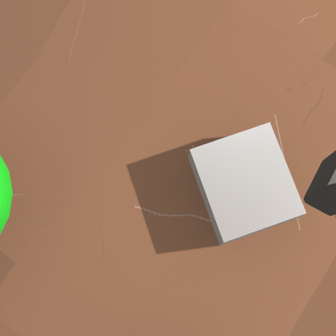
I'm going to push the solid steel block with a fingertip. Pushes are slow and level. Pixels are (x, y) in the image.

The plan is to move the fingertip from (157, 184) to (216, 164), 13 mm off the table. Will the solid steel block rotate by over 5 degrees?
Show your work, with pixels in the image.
In the image, it goes mostly right.
The center of mass is at (244, 184).
The push's line passes above the center of mass.
Pushing right, above the center of mass, turns it clockwise.
Answer: Yes.
